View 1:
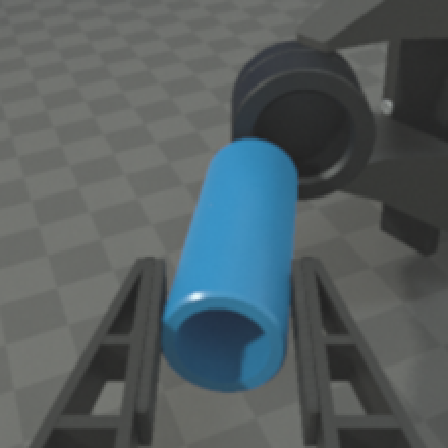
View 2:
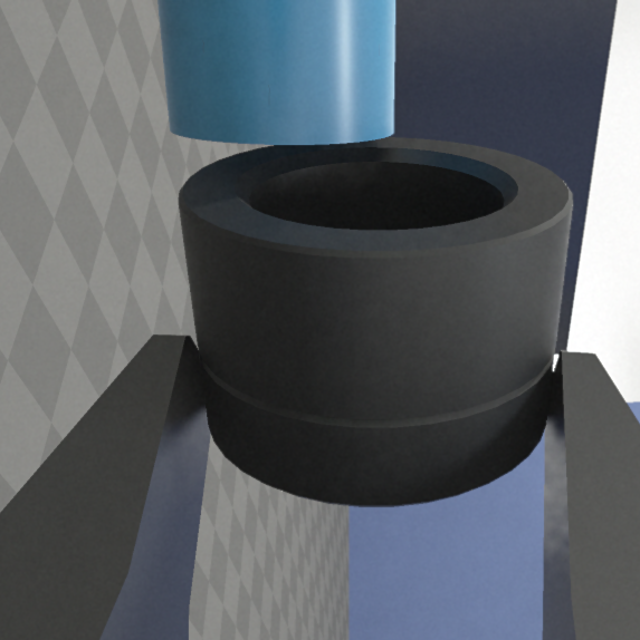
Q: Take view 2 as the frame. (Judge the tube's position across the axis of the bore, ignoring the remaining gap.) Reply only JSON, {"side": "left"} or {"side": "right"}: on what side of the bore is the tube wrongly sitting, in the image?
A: {"side": "left"}
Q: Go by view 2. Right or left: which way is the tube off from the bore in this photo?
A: It's off to the left.
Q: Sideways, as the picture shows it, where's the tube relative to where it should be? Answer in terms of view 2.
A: Too far left
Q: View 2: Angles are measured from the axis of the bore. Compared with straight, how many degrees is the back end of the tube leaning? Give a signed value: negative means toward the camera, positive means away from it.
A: +6°
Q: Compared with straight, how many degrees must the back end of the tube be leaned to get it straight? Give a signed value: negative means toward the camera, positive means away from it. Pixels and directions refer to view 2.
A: -6°
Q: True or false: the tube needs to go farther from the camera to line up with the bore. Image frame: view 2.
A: False
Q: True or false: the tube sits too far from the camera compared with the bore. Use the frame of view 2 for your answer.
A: True
